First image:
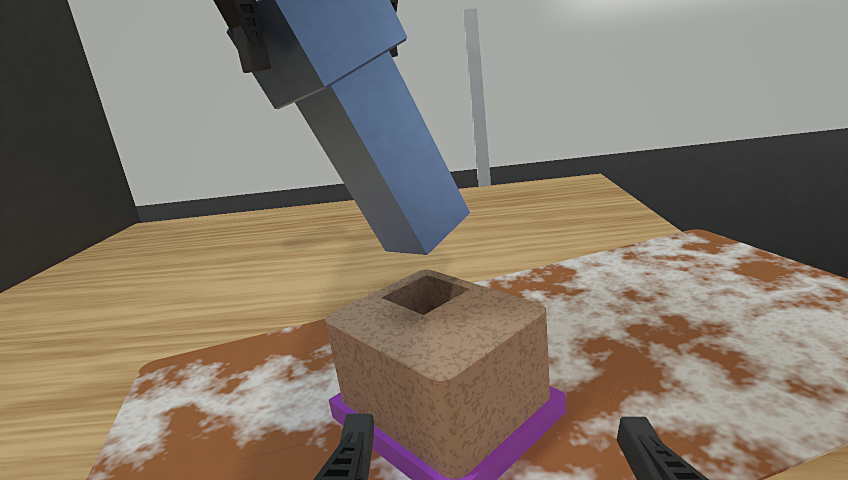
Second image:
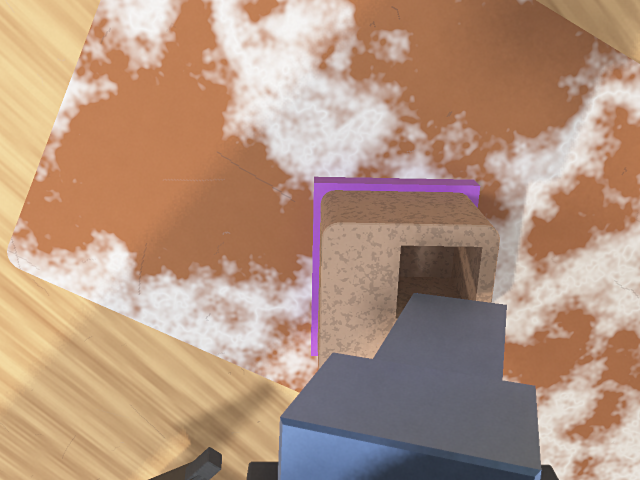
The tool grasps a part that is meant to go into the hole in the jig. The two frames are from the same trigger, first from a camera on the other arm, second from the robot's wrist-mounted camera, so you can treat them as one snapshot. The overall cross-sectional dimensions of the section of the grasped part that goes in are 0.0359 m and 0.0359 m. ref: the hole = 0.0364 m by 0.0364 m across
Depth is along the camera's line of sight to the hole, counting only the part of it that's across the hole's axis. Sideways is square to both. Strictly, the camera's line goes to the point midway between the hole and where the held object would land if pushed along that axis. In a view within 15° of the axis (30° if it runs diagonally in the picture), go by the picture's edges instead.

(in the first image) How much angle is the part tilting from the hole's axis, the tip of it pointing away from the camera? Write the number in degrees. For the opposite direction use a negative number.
5
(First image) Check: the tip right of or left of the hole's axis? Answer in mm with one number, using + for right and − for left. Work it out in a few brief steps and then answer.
Tip at (427, 232), hole at (425, 293)
Gap along the axis ≈ 38.3 mm
Pushed straight in, it lands at (435, 296)
Its miss has a component of 9.4 px right
Scale that way ≈ 1.76 px/mm
Offset = 9.4 / 1.76 = 5.3 mm
Final answer: 5.3
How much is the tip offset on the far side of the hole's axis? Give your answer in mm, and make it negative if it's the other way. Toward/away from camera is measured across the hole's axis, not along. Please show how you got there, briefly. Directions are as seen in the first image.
The first image: tip at (427, 232), hole at (425, 293)
The second image: tip at (455, 341), hole at (438, 283)
Let g be the gap along the axis, d the offset away from the first image's camera, and s the offset to the right in the first image
s ≈ 5.4 mm
In the first image it looks 31.9 mm out along the axis: 0.9 g + 0.43 d = 31.9
In the second image it looks -3.5 mm across the axis (right is positive): 0.93 d + 0.38 s = -3.5
Solving: g = 38.3 mm, d = -6.0 mm
Final answer: -6.0
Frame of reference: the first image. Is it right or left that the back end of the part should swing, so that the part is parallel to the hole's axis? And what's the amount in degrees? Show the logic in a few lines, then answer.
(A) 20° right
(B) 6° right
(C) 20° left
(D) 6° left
Tip at (427, 232)
50 mm back along its center line: (381, 151)
If it were straight, that would be at (415, 139)
The difference has a component of 34.4 px left
At about 2.01 px/mm, that's 34.4 / 2.01 = 17.1 mm
Its back end leans asin(17.1 / 50) = 20° that way, so its tip points right
Final answer: A
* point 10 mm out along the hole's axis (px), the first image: (423, 277)
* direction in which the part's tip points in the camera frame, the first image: [0.44, 0.80, 0.40]
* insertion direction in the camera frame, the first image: [0.12, 0.94, 0.33]
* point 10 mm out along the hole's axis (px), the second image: (442, 293)
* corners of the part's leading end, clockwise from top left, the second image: (413, 292), (507, 304), (497, 391), (407, 376)
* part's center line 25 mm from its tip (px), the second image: (448, 365)
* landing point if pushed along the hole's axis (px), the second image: (436, 299)
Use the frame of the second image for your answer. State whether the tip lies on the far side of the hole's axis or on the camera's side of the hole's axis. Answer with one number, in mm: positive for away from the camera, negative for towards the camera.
7.3
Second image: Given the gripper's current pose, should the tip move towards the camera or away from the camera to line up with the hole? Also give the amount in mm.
7.3 mm towards
